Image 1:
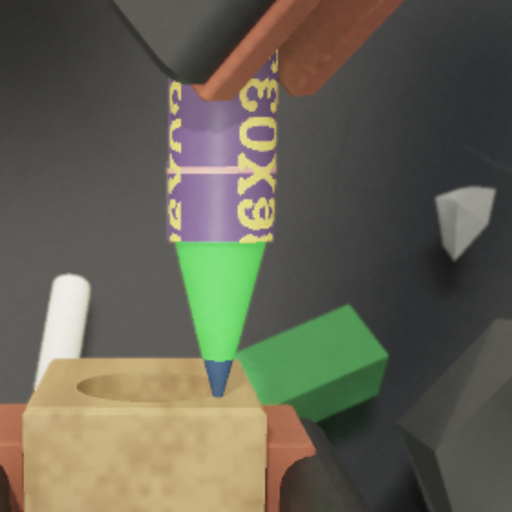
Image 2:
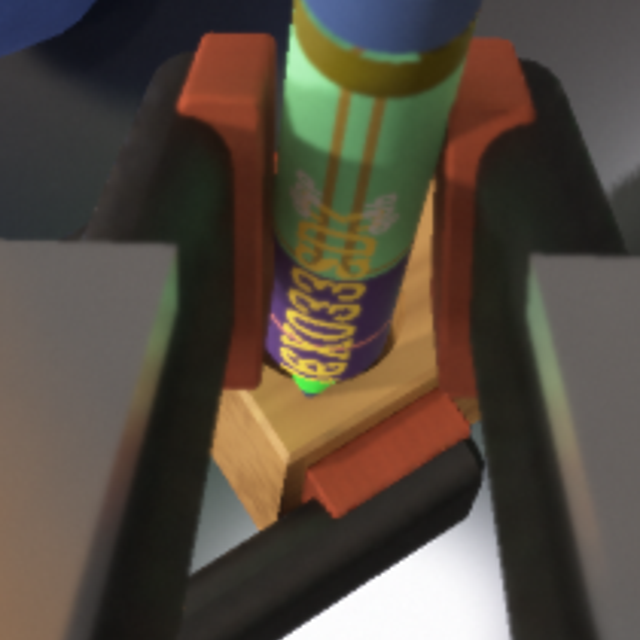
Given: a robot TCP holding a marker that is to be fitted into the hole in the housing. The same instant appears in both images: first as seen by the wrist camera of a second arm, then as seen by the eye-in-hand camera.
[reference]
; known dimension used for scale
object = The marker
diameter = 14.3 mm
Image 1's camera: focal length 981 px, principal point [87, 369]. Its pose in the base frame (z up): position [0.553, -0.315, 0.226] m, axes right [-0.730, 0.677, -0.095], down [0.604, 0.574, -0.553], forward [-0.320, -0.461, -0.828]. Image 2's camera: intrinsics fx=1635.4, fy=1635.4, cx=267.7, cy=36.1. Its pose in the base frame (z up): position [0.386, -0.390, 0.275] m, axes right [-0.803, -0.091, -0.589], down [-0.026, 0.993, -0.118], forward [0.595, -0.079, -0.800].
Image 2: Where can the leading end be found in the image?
[309, 392]
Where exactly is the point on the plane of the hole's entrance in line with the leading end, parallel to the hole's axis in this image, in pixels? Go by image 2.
[309, 392]
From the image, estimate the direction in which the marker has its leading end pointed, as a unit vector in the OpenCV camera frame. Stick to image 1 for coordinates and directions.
[0.01, 0.98, 0.19]
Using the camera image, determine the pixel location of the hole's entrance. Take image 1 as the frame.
[149, 385]
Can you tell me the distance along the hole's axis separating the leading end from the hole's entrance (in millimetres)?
0.2 mm
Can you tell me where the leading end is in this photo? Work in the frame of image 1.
[217, 396]
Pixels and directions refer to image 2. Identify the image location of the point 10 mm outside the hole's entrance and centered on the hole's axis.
[325, 266]
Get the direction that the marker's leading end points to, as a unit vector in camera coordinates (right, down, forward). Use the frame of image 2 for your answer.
[-0.05, 0.55, 0.84]
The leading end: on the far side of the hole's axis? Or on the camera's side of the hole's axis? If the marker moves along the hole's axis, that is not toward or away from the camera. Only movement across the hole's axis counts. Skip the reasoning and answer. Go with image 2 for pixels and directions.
camera's side
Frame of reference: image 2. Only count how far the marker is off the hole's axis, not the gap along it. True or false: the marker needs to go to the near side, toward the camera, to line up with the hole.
False
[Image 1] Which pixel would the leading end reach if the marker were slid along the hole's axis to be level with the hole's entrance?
[217, 397]
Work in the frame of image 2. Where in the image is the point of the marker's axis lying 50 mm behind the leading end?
[347, 200]
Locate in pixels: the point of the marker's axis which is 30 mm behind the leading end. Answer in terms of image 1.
[221, 177]
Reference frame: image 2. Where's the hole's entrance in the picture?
[319, 301]
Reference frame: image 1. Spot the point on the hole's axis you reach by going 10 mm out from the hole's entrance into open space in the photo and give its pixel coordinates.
[149, 318]
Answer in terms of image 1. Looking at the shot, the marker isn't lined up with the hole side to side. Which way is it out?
Right
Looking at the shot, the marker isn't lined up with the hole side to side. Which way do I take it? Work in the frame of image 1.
Left
